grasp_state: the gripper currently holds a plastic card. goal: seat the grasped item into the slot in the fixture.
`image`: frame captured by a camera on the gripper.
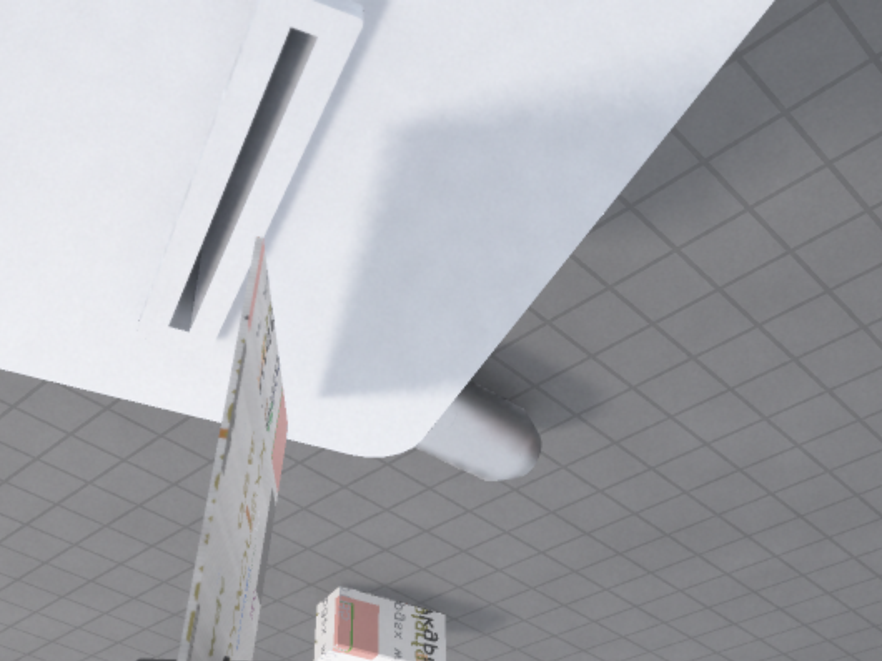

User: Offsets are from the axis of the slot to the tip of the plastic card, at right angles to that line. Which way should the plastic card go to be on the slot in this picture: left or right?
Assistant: left

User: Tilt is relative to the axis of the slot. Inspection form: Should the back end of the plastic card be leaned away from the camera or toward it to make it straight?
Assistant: The back end should be leaned 11° toward the camera.

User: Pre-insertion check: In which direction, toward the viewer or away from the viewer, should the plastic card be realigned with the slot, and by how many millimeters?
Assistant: Toward the viewer, 20.0 mm

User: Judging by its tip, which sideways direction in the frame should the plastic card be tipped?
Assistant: Left

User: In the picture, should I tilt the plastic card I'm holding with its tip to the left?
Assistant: Yes

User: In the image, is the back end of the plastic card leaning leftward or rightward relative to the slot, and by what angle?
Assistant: Leftward, 3°

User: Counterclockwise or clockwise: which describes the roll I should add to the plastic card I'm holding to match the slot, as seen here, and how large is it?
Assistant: Clockwise, 21°.

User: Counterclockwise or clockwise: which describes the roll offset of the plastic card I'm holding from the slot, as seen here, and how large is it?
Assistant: Counterclockwise, 21°.

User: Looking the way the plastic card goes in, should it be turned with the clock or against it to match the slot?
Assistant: With it
